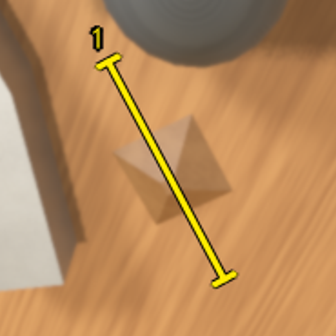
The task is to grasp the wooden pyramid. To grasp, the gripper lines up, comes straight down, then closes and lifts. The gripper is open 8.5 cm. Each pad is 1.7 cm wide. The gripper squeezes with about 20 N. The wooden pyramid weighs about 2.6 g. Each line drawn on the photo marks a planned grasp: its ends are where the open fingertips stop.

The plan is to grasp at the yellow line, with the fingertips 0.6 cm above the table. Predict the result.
It slips out of the fingers as they lift.
